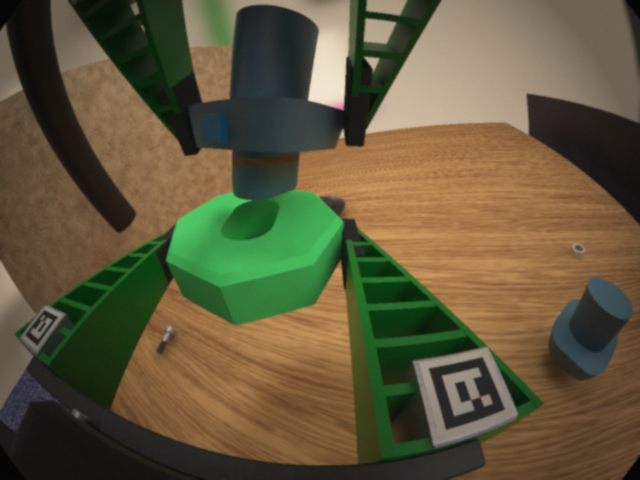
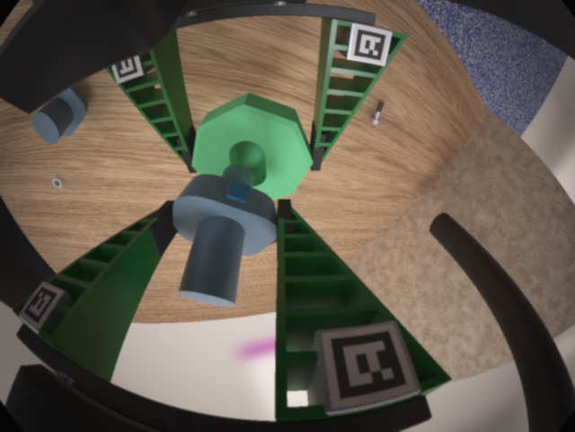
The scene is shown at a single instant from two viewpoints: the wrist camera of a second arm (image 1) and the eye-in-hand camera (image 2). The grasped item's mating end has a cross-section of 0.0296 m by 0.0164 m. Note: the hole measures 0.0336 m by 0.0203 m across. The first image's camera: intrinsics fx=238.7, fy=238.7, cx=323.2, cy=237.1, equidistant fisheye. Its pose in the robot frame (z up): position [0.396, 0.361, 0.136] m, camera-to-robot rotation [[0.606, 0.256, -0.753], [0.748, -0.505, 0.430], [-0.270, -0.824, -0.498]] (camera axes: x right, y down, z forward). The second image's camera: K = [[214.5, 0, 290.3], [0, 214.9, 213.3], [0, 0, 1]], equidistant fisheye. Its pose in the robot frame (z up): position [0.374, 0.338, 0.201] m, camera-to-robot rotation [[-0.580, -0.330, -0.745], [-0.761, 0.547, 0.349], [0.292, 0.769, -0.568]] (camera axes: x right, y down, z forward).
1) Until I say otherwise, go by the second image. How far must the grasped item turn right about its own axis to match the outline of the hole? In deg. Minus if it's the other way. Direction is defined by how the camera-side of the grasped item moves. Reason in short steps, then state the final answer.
Across its tip, its midline runs from (222, 176) to (248, 186)
Matched to the hole, that would run from (222, 180) to (248, 182)
So it's rolled about 26° right
So: -26
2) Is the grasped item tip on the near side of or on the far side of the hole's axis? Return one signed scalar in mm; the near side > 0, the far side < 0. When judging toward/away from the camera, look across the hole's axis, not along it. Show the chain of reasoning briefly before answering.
The second image: tip at (235, 181), hole at (248, 165)
The first image: tip at (266, 190), hole at (251, 216)
Let g be the gap along the axis, d the offset away from the second image's camera, and s the offset to the right in the second image
s ≈ -5.4 mm
In the second image it looks 9.8 mm out along the axis: 0.63 g + 0.77 d + 0.03 s = 9.8
In the first image it looks 9.1 mm out along the axis: 0.9 g + 0.36 d + 0.26 s = 9.1
Solving: g = 9.7 mm, d = 5.0 mm
So: -5.0
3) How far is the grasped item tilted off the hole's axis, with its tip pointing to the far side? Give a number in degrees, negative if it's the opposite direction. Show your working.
Tip at (235, 181)
50 mm back along its center line: (212, 269)
If it were straight, that would be at (219, 265)
The difference has a component of 6.2 px to the far side
At about 0.91 px/mm, that's 6.2 / 0.91 = 6.8 mm
Its tail end leans asin(6.8 / 50) = 8° that way, so its tip points to the near side
So: -8
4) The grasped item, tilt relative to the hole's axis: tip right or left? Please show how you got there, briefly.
Tip at (235, 181)
50 mm back along its center line: (212, 269)
If it were straight, that would be at (219, 265)
The difference has a component of 7.2 px left
At about 2.32 px/mm, that's 7.2 / 2.32 = 3.1 mm
Its tail end leans asin(3.1 / 50) = 4° that way, so its tip points right
So: Right
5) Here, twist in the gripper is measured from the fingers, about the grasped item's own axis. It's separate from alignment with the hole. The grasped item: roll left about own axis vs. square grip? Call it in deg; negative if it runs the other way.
-26
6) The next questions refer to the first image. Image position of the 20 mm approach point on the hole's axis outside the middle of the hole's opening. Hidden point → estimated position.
(244, 167)
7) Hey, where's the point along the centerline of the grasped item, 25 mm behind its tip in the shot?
(269, 123)
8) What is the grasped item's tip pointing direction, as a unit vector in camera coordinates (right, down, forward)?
[-0.10, 0.89, 0.44]
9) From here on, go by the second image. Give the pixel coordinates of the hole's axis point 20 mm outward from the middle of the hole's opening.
(243, 190)
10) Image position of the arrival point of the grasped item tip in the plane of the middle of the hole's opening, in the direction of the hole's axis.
(237, 169)
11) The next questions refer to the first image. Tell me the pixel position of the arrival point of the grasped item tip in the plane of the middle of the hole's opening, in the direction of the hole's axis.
(269, 213)
